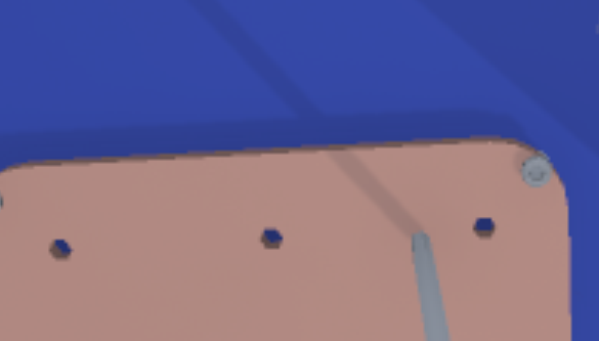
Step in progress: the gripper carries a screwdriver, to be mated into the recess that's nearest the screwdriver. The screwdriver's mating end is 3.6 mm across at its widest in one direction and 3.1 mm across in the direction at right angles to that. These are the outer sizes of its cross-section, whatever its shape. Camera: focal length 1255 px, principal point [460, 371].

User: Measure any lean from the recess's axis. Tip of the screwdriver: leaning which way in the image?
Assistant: Left
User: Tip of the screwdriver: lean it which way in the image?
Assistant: Right
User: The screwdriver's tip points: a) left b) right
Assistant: a
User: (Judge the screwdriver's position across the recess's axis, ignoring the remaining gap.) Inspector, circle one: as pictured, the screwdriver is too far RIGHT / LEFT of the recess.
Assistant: Left
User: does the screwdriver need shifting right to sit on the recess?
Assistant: yes
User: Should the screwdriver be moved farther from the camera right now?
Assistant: No
